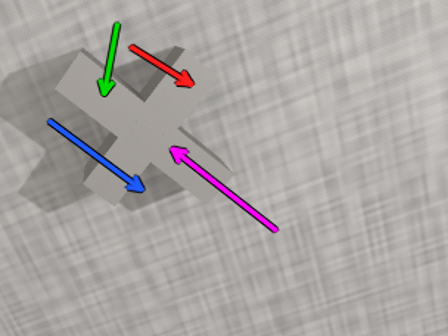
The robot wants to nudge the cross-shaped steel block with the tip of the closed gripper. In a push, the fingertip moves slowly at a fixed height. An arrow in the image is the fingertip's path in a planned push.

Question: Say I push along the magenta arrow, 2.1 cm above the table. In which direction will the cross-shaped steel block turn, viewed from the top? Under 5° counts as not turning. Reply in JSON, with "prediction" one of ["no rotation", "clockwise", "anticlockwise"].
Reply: {"prediction": "no rotation"}
